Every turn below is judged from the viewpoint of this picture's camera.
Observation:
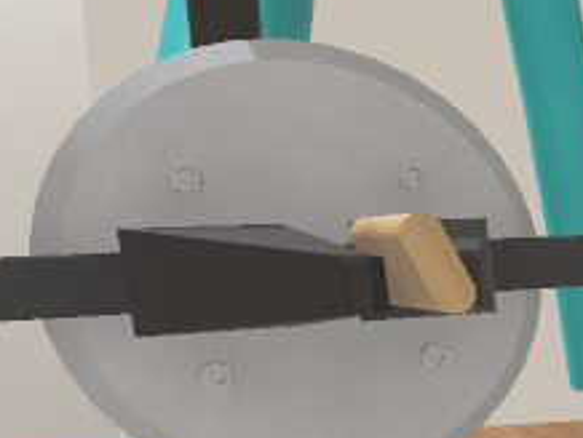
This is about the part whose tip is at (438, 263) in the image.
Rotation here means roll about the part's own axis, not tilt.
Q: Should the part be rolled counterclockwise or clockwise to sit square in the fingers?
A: Clockwise
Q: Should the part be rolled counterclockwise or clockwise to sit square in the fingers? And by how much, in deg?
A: Clockwise, 22 degrees
